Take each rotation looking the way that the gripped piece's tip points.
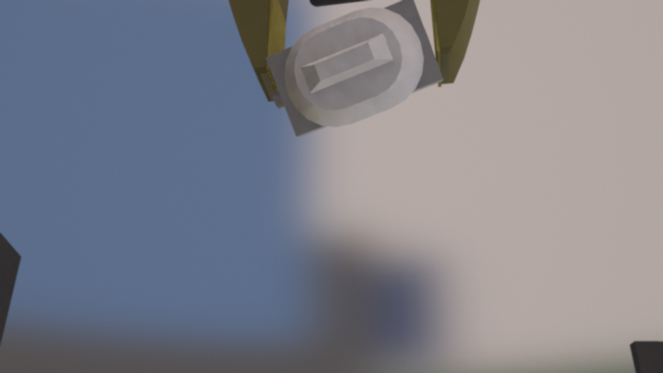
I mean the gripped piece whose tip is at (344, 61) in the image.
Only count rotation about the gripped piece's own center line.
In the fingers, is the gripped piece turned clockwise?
yes

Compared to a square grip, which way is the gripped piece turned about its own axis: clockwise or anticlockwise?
clockwise
